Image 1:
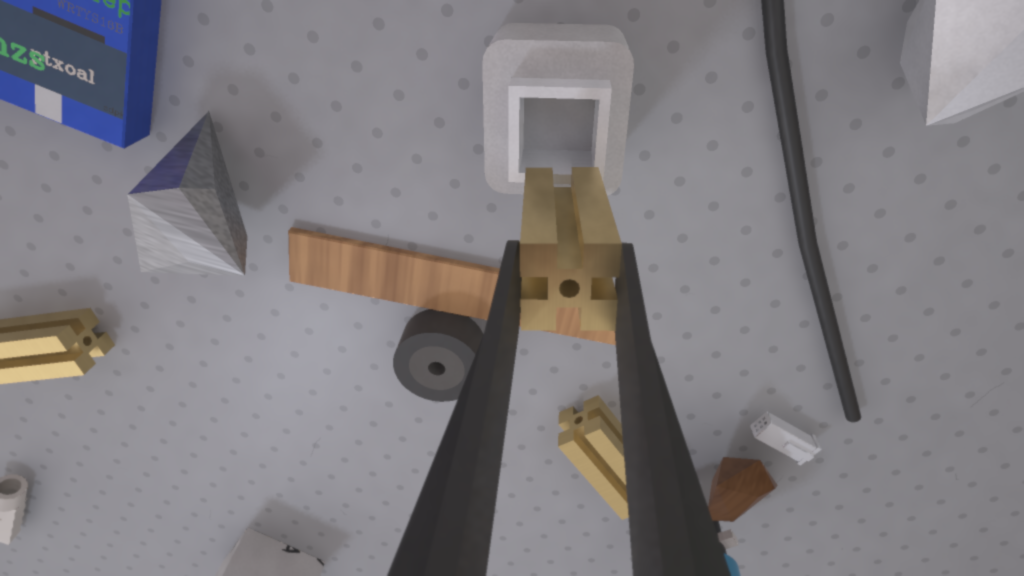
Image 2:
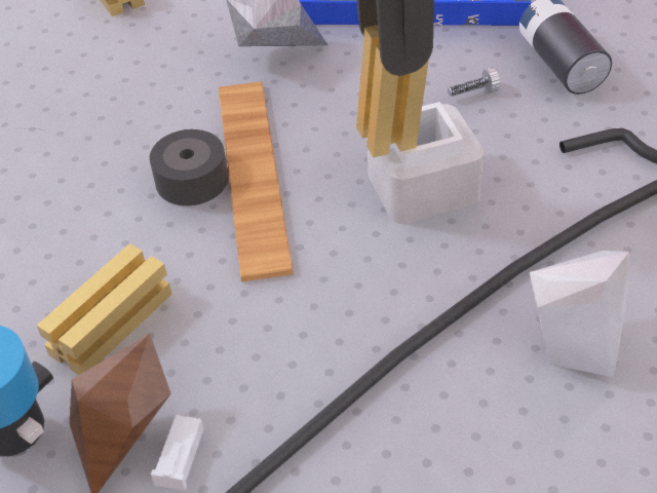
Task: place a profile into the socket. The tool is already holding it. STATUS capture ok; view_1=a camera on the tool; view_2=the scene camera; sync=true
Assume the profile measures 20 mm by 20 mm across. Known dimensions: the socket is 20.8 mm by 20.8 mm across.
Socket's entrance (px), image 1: [557, 137]
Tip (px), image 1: [561, 201]
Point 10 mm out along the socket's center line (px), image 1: [556, 150]
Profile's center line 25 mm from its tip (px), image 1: [564, 235]
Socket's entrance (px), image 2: [423, 127]
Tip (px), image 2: [385, 137]
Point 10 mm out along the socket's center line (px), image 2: [423, 109]
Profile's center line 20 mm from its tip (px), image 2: [390, 102]
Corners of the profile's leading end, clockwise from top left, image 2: [356, 127], [398, 118], [416, 148], [372, 157]
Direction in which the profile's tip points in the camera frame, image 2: [-0.04, 0.66, 0.75]
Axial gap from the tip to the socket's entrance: 1 mm
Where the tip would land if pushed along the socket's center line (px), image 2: [386, 140]
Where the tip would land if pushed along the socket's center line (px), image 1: [561, 199]

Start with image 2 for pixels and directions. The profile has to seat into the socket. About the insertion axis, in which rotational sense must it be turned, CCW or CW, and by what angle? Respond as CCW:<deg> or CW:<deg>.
CW:2

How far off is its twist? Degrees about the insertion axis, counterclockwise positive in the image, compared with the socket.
+2

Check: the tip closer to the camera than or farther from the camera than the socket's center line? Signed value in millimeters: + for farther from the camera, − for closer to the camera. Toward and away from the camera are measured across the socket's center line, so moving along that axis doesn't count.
-8

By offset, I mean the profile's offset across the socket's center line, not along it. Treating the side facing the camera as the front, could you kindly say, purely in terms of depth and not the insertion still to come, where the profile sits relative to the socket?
In front of it

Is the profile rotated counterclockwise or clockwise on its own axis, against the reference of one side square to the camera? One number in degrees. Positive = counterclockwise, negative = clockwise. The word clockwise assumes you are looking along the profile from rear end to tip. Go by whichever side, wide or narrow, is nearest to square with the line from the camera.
26

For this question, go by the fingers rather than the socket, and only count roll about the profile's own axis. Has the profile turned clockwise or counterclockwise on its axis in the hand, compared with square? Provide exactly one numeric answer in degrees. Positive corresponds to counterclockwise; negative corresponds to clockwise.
0

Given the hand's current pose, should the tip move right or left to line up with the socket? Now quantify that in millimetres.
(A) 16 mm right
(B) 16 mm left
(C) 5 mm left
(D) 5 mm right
A

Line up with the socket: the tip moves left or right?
Right

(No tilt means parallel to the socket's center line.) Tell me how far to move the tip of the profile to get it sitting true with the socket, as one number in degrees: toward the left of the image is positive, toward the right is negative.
-5°

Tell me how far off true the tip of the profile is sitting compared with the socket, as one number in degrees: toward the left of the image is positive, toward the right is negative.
5°

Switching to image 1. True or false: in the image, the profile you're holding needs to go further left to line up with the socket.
True

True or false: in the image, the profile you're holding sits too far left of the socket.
False

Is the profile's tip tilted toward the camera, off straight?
No.

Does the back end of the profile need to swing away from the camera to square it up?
Yes
